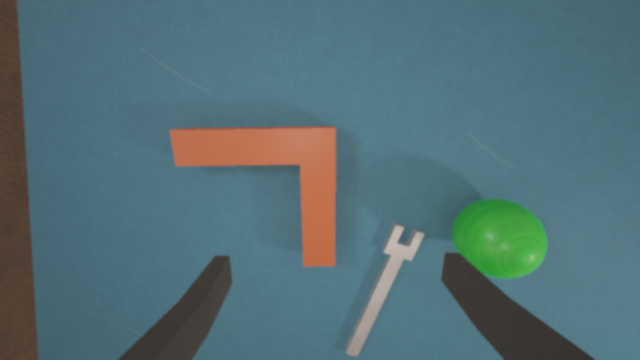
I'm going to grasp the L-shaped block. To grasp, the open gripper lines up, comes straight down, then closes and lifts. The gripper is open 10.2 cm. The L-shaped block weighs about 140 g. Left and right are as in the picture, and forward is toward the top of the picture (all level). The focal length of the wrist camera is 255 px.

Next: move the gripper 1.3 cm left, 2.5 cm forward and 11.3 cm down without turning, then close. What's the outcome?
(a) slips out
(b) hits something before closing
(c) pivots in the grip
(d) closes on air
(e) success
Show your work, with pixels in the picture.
Open fingertips: [254, 167] and [370, 166]
Their height above the table: 1.2 cm
Way in: a finger hits the L-shaped block at [251, 161].
Answer: b

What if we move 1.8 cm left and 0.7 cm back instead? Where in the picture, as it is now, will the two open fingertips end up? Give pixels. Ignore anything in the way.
[195, 281] and [405, 278]

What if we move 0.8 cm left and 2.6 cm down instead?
[230, 242] and [407, 240]
